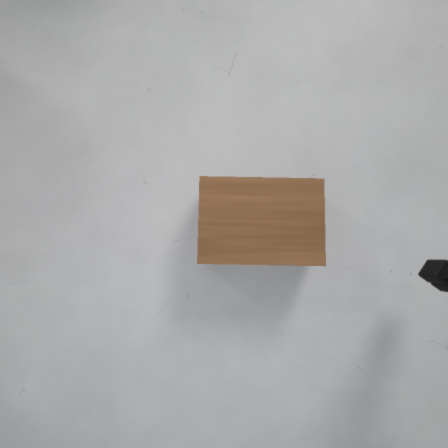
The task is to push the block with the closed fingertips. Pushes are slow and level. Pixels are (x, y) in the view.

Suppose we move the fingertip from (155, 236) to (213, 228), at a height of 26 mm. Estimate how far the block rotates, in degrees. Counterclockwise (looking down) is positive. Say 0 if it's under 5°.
0
